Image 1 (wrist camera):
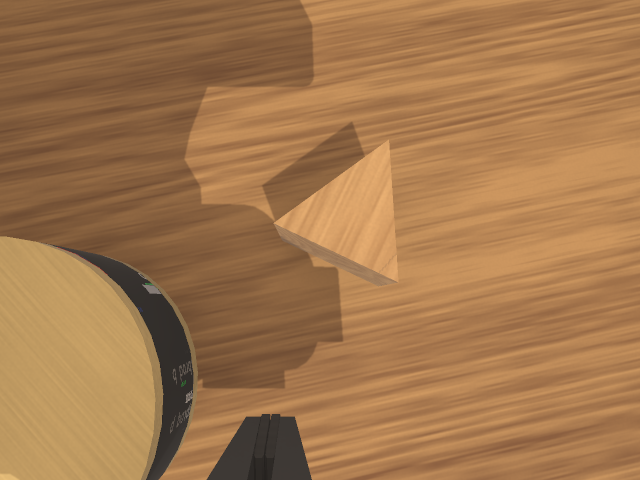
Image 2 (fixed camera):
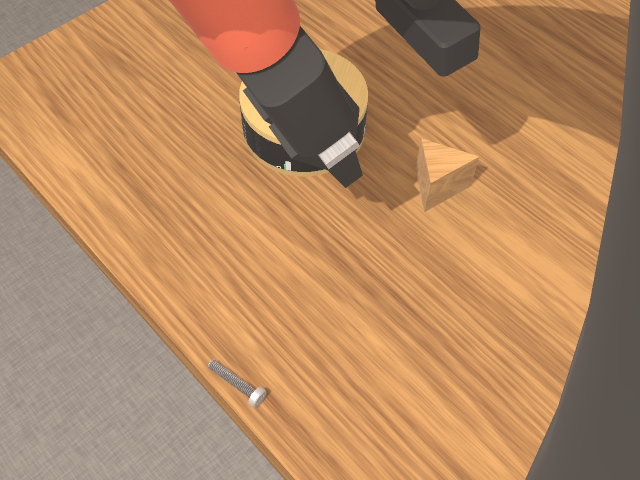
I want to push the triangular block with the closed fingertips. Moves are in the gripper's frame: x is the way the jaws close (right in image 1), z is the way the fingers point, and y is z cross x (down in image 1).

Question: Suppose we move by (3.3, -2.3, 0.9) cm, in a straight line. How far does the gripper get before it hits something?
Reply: All the way

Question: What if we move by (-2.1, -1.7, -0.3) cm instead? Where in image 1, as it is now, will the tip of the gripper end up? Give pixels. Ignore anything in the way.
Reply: (178, 383)
